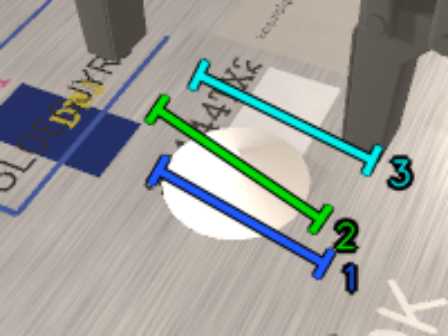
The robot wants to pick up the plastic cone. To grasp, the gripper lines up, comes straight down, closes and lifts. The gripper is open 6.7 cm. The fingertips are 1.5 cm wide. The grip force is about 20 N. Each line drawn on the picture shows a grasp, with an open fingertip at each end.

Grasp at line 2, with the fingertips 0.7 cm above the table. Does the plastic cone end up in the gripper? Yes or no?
No
